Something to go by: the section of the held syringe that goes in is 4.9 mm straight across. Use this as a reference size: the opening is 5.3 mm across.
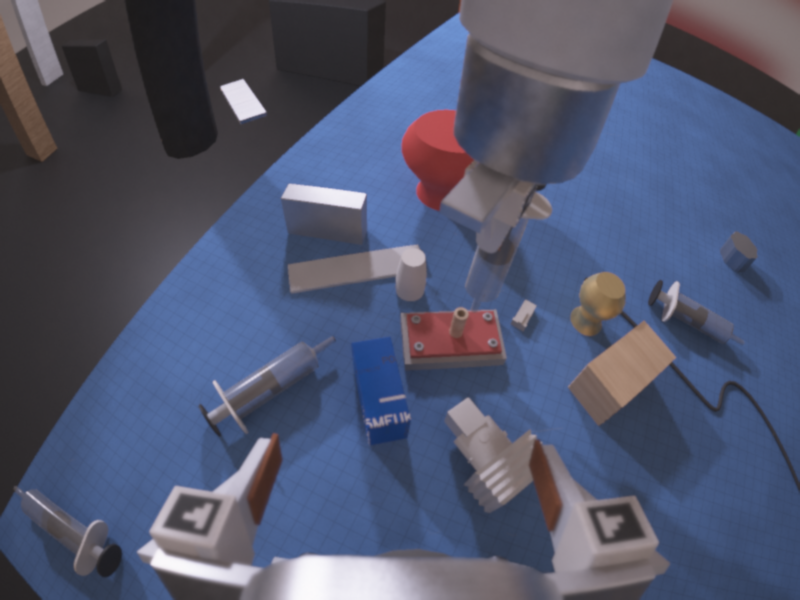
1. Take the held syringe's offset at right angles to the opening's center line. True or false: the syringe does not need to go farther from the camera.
False

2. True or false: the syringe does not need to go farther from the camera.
False

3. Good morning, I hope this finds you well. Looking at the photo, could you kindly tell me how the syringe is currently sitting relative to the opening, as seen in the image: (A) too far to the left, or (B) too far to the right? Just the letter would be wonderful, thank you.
B

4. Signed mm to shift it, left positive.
6.5 mm

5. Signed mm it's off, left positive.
-6.5 mm

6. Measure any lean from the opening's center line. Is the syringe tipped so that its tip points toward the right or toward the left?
Its tip points toward the left.

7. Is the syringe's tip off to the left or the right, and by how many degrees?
The left, 2°

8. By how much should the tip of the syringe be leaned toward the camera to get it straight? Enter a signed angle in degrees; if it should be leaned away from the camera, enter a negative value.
-7°

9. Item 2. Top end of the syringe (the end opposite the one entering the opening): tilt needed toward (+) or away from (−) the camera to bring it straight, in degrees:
7°
